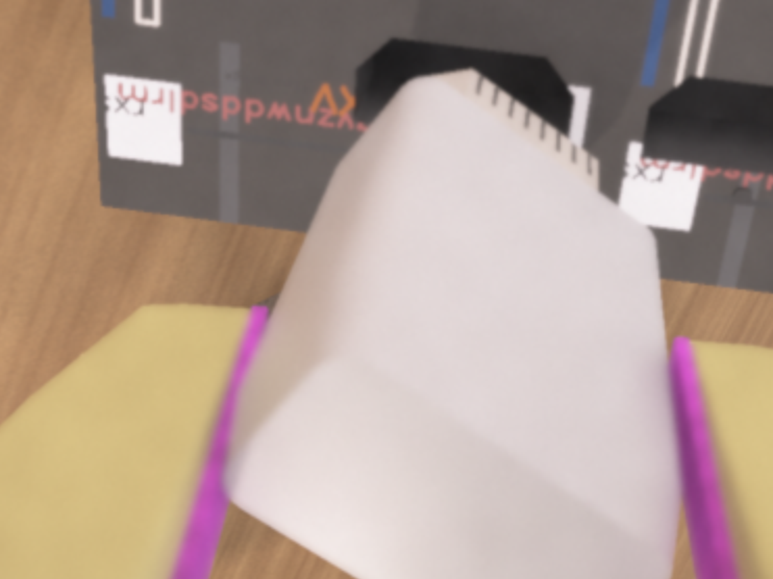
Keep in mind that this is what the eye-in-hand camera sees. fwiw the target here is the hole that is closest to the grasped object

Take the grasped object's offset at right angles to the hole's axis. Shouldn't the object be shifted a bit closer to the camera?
Yes
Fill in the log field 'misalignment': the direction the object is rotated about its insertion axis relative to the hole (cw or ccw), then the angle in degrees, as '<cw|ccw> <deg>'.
cw 31
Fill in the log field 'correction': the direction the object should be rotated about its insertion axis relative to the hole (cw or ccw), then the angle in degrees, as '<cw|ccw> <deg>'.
ccw 31
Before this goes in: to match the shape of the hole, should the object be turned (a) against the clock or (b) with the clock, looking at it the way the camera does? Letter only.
a
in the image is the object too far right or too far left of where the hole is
too far right
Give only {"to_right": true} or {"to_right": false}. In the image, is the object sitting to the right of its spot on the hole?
{"to_right": true}
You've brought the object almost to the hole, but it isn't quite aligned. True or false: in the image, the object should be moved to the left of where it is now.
True
